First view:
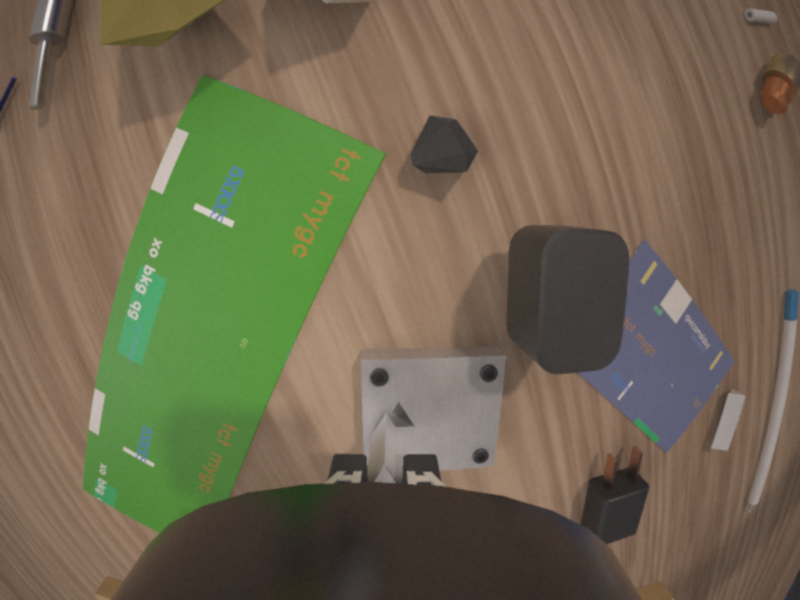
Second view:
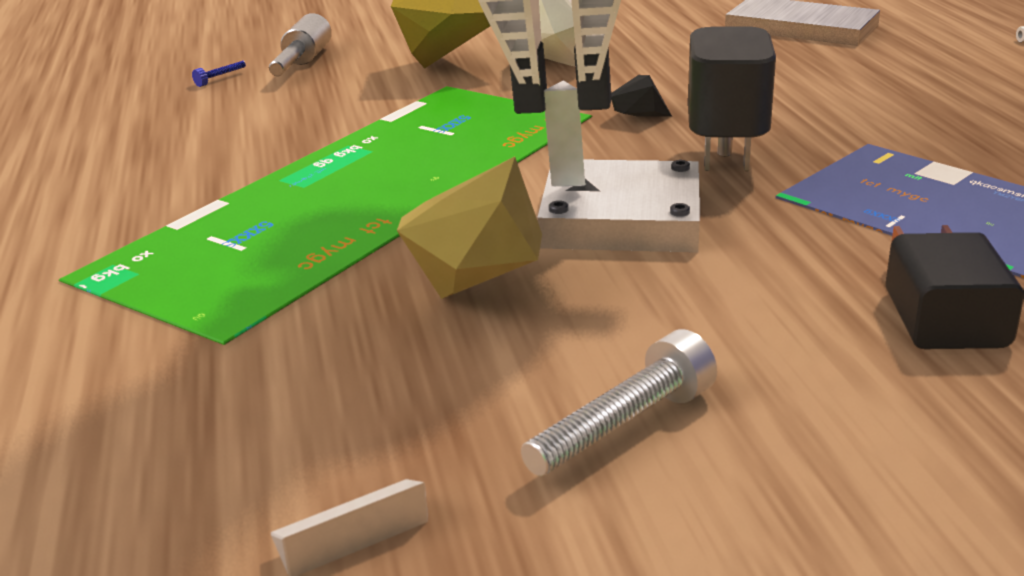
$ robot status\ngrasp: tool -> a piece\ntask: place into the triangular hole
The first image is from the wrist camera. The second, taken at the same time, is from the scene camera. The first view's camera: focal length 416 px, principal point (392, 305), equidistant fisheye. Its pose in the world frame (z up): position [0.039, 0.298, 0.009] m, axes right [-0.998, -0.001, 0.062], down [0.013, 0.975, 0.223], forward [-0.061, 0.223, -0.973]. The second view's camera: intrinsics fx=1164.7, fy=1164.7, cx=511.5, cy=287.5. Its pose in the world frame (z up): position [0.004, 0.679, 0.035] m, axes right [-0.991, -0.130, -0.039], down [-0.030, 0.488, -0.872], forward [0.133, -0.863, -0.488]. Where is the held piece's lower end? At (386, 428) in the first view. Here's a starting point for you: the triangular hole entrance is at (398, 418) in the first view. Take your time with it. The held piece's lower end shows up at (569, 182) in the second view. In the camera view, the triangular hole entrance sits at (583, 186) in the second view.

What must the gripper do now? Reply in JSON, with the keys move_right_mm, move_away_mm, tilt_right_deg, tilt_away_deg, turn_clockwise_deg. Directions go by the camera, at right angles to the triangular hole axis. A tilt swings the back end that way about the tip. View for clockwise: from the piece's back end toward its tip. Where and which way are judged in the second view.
{"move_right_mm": 4.3, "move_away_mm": 1.9, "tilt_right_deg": 3, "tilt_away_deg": -2, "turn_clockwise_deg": 0}
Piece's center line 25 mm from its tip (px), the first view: (384, 472)
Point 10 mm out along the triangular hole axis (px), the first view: (401, 434)
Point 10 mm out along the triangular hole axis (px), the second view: (583, 155)
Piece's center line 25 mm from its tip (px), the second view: (562, 101)
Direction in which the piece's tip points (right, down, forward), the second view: [0.10, 0.89, 0.46]
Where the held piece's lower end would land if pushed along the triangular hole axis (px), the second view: (569, 189)
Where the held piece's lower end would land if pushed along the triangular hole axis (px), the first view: (385, 425)
